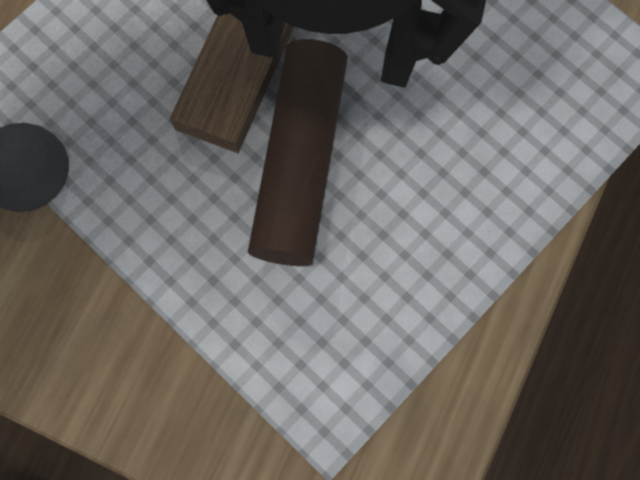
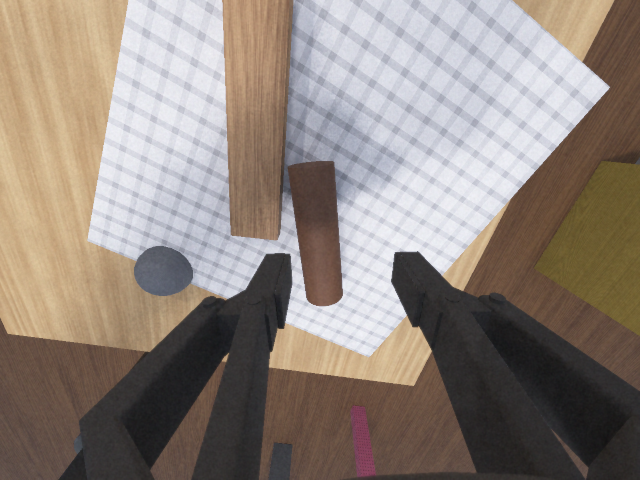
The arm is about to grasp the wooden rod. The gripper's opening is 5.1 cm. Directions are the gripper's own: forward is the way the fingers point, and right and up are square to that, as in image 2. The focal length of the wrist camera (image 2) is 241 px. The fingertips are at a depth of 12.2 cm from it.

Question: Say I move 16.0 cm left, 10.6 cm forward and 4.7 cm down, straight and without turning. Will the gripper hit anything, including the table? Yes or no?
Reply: Yes
